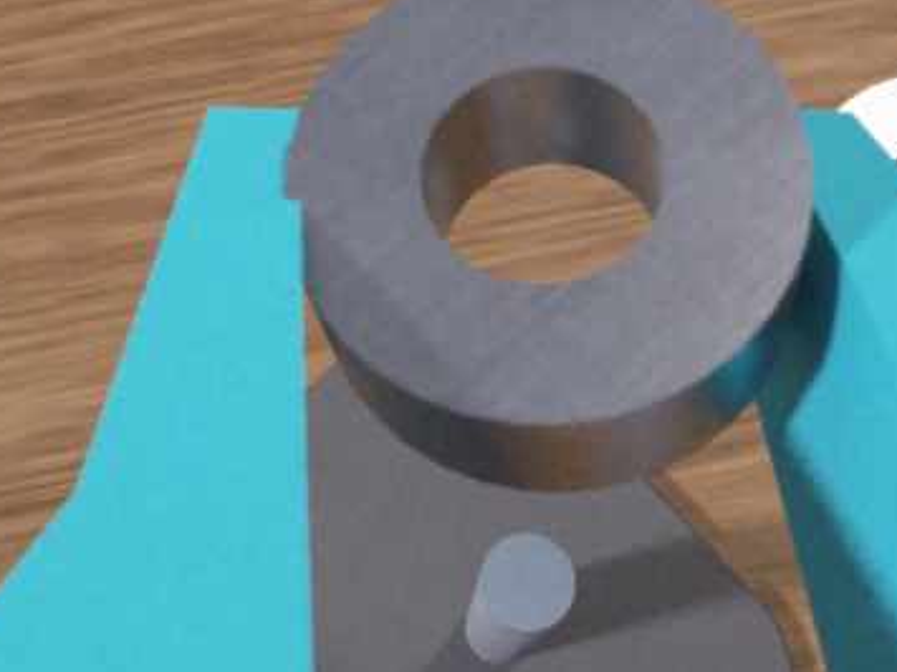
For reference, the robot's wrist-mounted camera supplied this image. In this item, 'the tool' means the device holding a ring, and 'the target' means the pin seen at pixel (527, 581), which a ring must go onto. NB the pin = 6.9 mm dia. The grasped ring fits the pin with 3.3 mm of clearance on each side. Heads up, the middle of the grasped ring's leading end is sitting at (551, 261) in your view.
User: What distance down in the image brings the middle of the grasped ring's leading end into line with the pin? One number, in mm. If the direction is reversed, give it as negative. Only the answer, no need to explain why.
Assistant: 16.6

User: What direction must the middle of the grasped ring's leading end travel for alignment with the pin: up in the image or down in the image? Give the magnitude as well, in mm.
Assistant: 16.6 mm down

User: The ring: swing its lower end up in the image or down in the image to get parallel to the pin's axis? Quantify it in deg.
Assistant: 9° up

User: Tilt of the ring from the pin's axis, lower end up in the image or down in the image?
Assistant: Down

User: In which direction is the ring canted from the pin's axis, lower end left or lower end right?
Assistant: Right

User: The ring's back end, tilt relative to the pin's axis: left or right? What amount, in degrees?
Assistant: 6° left
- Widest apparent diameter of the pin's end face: 99 px
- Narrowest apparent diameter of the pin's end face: 93 px
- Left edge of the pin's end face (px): (480, 582)
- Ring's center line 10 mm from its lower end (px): (543, 188)
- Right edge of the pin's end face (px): (575, 581)
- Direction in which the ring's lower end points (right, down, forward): [0.16, 0.50, 0.85]

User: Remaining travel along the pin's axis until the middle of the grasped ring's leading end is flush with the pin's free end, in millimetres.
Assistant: Unclear from nearly end-on: probably 26 to 40 mm. A look from the side would help.
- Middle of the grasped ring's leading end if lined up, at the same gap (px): (554, 539)
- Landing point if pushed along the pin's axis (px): (527, 357)
